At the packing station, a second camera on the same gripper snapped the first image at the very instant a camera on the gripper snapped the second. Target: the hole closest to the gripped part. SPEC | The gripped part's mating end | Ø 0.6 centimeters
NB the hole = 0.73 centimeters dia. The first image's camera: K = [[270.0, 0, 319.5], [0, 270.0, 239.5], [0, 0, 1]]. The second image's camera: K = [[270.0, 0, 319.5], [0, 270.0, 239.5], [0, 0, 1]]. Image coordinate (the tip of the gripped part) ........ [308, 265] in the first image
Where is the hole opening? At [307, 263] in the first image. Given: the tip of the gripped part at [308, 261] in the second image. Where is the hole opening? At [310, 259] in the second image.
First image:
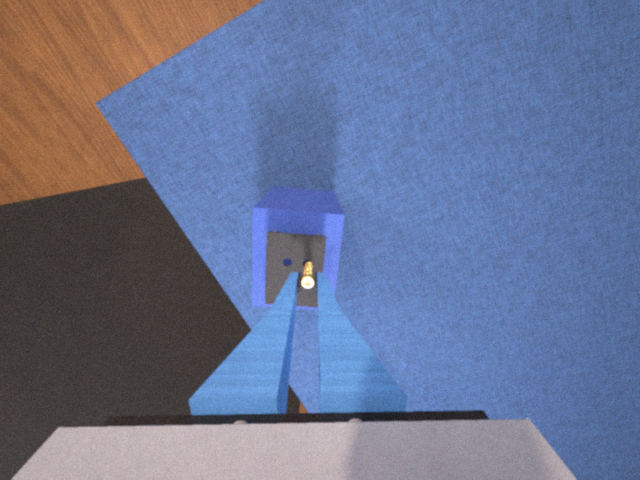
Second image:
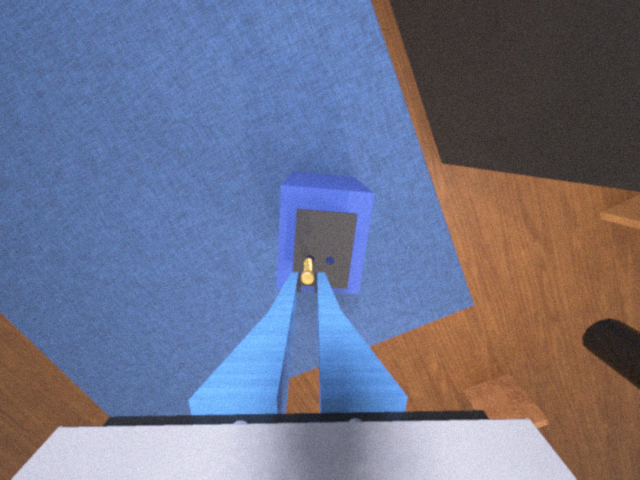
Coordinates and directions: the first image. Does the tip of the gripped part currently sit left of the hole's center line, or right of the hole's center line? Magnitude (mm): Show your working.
Tip at [308, 265], hole at [307, 263]
Gap along the axis ≈ 3.2 mm
Pushed straight in, it lands at [308, 263]
Its miss has a component of 1.5 px right
Scale that way ≈ 1.23 px/mm
Offset = 1.5 / 1.23 = 1.2 mm
=> Right, 1.2 mm
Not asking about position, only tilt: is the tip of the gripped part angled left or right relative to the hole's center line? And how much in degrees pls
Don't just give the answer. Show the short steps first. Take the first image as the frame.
Tip at [308, 265]
20 mm back along its center line: [308, 276]
If it were straight, that would be at [308, 276]
The difference has a component of 0.0 px right
At about 1.37 px/mm, that's 0.0 / 1.37 = 0.0 mm
Its back end leans asin(0.0 / 20) = 0° that way
=> 0°
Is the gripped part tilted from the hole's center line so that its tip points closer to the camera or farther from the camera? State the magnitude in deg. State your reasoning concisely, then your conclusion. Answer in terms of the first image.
If it were straight, the gripped part would be seen about 25° from end-on
It's seen about 25° from end-on
Its back end leans 25 - 25 = 0°
=> 0°
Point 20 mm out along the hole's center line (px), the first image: [306, 275]
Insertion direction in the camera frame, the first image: [-0.02, -0.33, 0.94]
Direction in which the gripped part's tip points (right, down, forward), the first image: [-0.02, -0.33, 0.94]
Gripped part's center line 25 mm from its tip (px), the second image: [307, 275]
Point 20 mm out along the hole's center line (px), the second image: [309, 270]
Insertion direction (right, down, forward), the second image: [-0.02, -0.33, 0.94]
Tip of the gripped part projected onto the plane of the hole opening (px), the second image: [308, 259]
